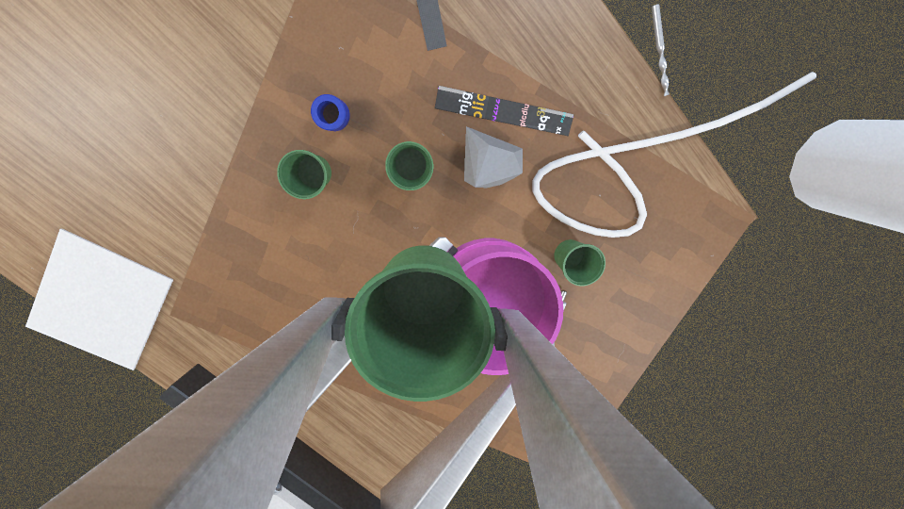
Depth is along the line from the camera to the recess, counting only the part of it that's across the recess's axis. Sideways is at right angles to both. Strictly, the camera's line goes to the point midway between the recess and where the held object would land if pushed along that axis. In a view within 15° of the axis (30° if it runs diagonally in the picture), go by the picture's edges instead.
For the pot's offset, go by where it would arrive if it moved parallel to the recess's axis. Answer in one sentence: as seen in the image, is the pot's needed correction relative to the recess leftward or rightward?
Its needed correction is rightward.
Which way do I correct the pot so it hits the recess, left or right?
right
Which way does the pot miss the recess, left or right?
left
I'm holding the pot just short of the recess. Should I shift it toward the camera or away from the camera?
I should shift it away from the camera.
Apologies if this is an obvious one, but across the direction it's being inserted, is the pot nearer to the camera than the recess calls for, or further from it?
nearer
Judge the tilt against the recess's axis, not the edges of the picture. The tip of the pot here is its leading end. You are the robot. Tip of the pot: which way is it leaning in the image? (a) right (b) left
a
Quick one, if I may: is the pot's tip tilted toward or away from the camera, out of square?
Toward
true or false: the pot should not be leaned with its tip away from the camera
false
